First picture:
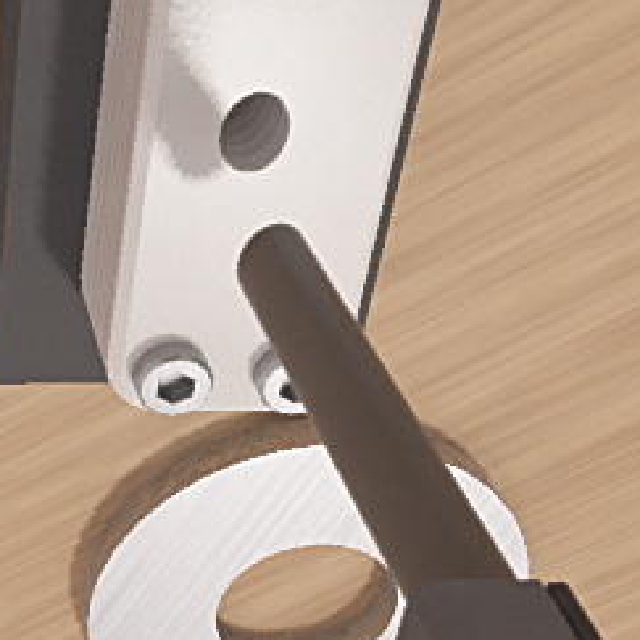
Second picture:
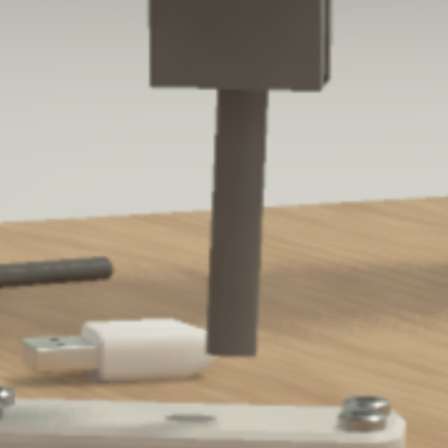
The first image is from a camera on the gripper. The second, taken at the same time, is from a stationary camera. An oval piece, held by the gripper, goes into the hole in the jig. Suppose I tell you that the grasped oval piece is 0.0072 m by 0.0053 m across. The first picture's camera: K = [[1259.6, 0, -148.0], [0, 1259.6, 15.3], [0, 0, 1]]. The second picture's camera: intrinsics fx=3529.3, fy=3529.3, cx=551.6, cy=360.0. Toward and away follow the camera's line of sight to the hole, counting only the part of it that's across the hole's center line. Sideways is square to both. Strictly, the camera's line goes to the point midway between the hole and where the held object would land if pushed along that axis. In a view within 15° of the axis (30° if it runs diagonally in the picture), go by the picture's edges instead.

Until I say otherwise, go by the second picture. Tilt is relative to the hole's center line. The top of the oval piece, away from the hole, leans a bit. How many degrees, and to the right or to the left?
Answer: 2° to the right
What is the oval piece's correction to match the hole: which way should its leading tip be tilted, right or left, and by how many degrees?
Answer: Right, 2 degrees
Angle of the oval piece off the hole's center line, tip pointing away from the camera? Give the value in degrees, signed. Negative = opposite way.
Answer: -2
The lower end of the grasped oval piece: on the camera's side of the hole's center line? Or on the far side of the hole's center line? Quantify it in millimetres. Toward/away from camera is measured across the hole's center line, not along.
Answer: 1 mm to the camera's side
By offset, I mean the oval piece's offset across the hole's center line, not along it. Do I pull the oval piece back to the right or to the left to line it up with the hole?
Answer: left
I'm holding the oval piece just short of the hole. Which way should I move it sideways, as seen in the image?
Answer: Left.
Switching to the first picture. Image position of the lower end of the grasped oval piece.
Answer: (271, 261)
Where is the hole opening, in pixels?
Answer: (254, 132)
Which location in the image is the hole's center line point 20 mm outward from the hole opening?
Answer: (350, 290)
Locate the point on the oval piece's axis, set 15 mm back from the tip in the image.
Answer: (356, 409)
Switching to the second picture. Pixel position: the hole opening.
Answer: (190, 418)
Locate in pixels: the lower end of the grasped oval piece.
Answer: (230, 354)
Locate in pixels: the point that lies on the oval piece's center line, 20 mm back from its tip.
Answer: (237, 210)
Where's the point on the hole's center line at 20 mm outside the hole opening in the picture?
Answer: (191, 275)
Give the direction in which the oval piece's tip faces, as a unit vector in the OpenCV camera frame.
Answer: [-0.06, 0.99, 0.13]
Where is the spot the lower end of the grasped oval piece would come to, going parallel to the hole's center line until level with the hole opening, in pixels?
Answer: (230, 420)
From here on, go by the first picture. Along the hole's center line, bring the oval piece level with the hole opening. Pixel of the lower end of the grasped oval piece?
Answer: (234, 193)
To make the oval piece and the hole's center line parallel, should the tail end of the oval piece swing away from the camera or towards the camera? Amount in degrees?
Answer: 3 deg towards
